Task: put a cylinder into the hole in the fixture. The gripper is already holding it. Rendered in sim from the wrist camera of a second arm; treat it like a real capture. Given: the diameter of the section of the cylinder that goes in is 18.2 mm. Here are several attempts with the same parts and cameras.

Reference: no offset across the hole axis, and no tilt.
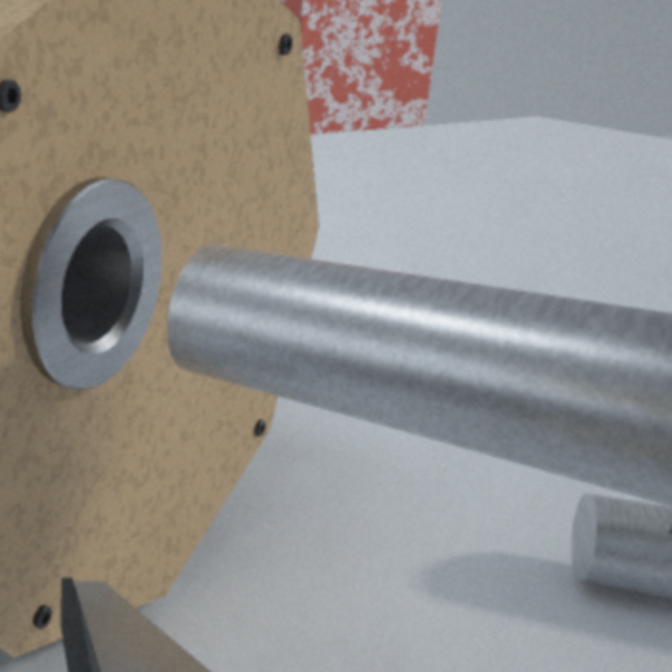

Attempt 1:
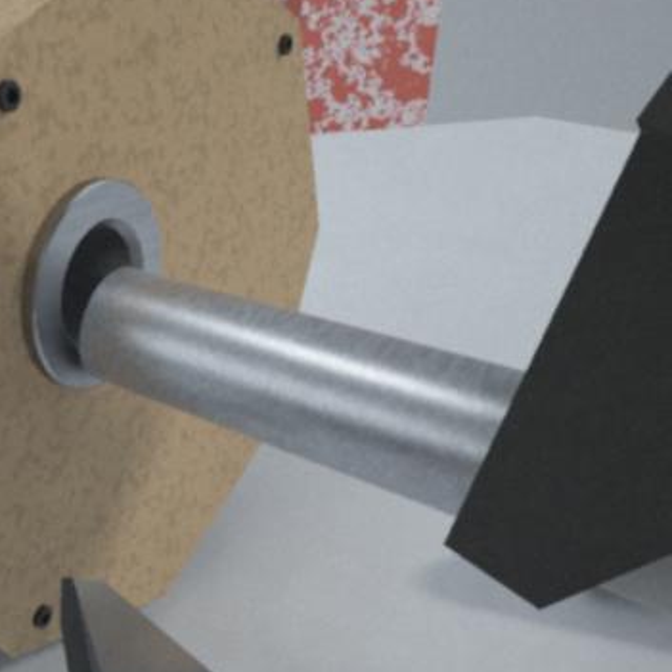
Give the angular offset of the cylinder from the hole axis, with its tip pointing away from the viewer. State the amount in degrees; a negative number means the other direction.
-2

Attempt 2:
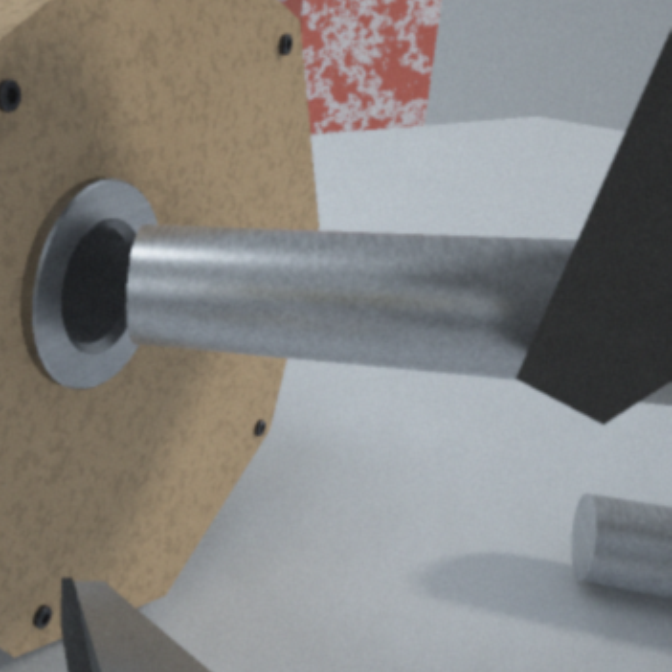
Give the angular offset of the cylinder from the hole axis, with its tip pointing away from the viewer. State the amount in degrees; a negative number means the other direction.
-21

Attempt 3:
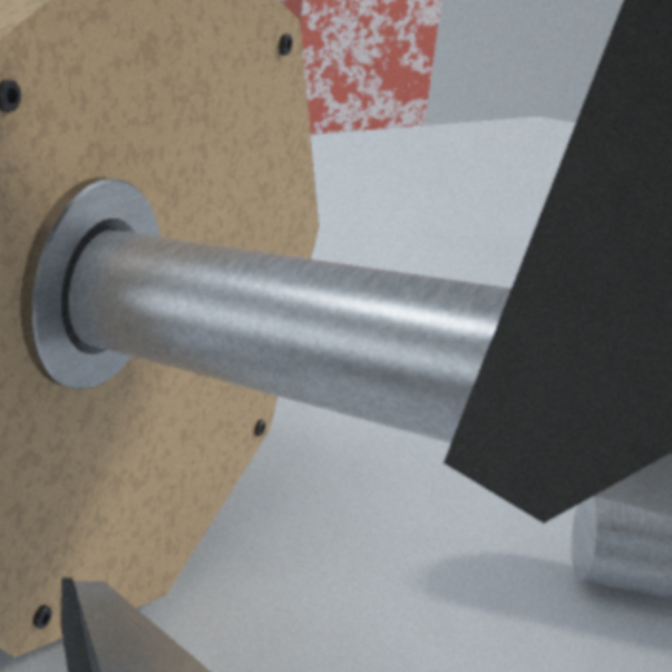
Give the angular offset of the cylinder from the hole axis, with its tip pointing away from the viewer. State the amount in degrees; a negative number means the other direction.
0

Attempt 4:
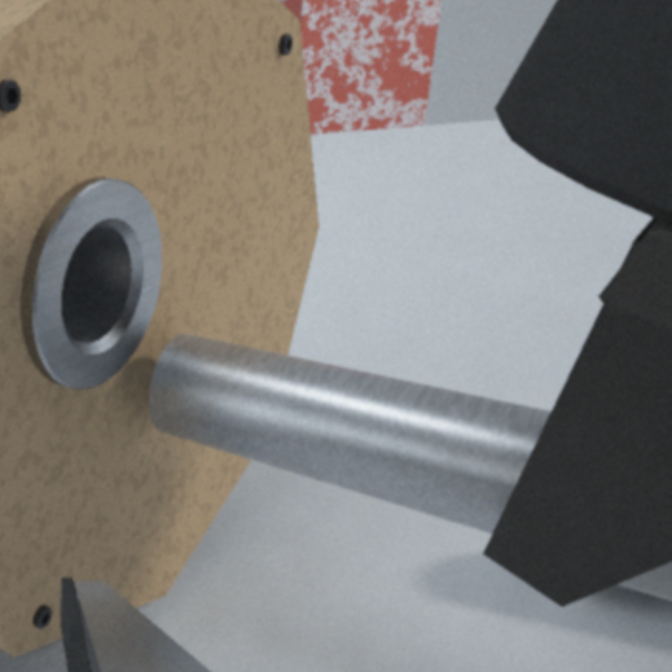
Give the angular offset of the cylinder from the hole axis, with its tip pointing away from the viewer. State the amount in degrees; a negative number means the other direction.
-3

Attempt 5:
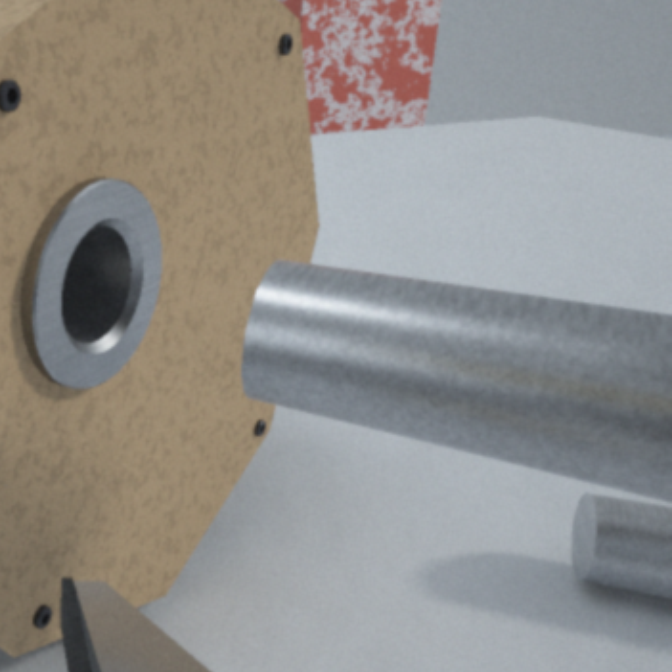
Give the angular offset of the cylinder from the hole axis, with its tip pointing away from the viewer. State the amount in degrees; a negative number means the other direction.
-8

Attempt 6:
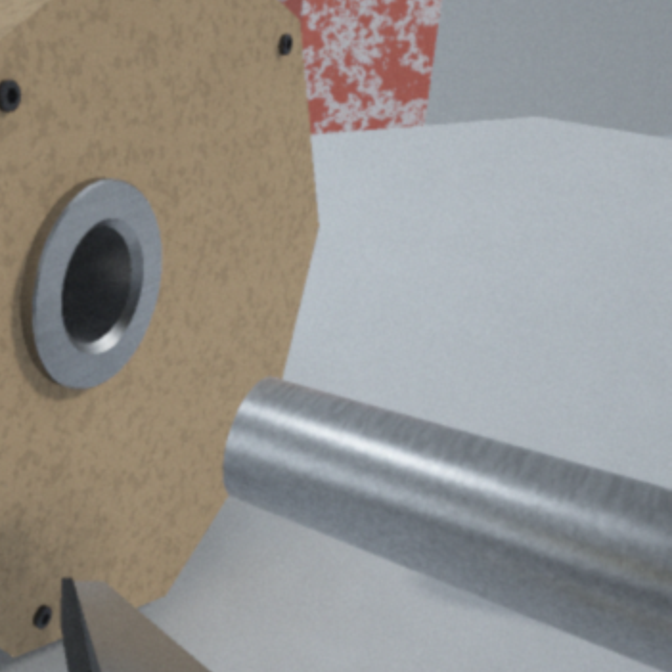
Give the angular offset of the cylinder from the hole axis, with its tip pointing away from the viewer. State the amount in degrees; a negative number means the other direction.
-1

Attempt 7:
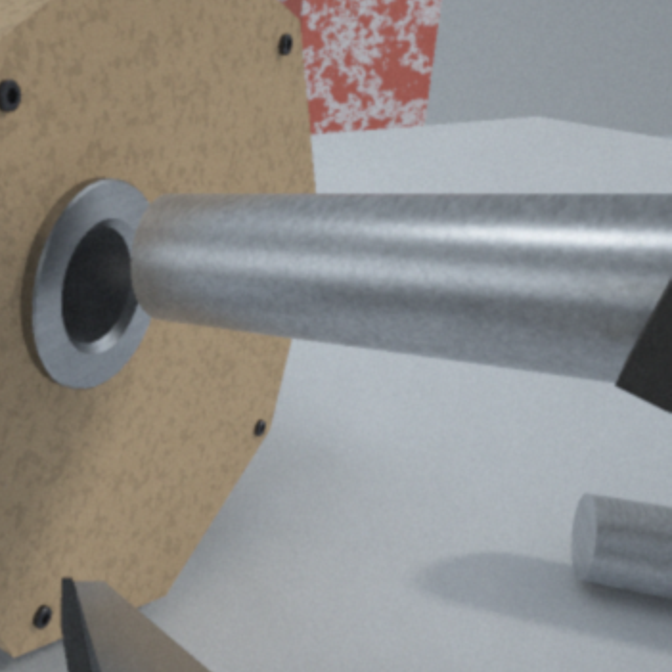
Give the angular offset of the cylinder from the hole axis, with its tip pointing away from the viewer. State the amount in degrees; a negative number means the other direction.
+2
